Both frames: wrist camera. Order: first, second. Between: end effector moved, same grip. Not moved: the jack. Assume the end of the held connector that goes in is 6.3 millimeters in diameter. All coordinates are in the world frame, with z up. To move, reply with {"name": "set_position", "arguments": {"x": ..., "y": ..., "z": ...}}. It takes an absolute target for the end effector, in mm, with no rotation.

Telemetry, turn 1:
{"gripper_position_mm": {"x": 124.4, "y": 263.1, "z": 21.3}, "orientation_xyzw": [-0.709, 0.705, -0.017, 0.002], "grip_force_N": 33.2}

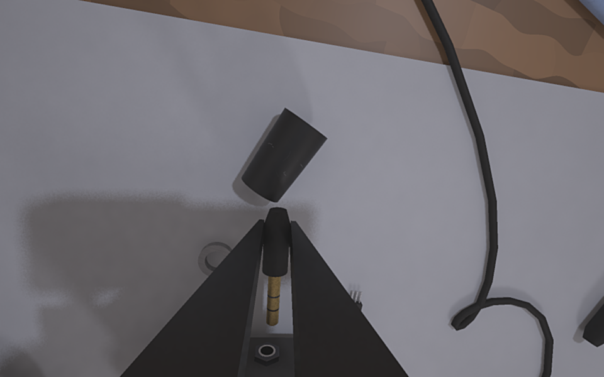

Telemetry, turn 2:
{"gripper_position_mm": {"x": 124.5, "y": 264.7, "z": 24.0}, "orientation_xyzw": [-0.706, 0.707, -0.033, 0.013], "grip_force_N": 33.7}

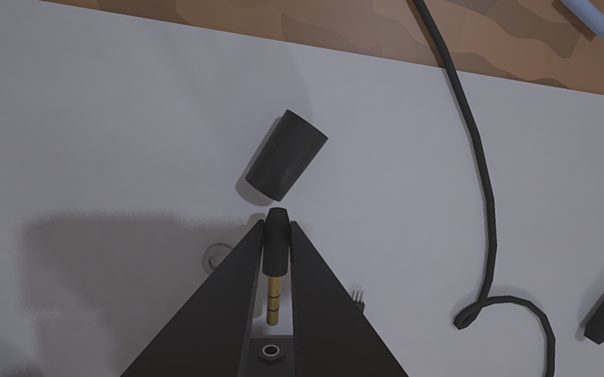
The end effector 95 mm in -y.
{"name": "set_position", "arguments": {"x": 124.5, "y": 169.7, "z": 24.0}}

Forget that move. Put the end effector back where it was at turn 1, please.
{"name": "set_position", "arguments": {"x": 124.4, "y": 263.1, "z": 21.3}}

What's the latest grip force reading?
33.7 N
